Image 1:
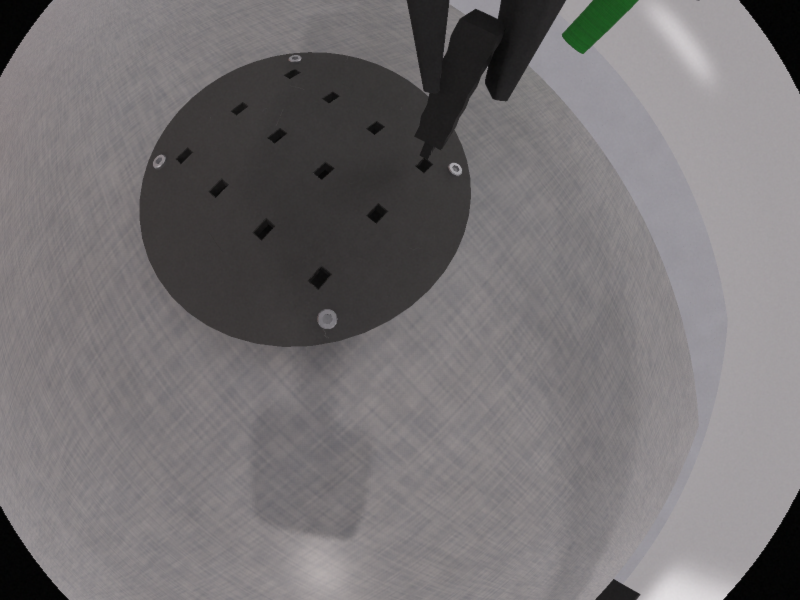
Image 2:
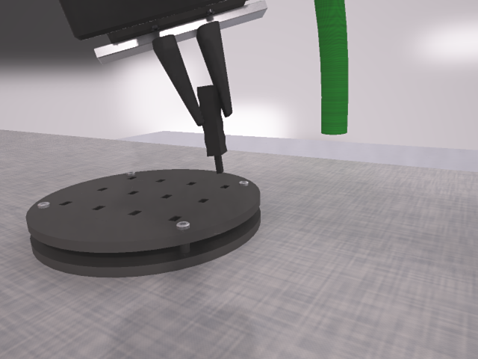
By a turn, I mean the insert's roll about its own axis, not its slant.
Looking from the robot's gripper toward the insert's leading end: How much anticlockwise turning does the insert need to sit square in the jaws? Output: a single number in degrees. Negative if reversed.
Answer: 27
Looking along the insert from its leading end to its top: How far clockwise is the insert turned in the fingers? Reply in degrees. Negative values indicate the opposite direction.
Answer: -27
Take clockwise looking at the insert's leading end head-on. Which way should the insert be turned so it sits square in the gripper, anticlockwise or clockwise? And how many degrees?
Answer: clockwise, 27 degrees
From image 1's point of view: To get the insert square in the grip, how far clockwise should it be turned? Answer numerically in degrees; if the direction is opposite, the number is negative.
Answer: -27
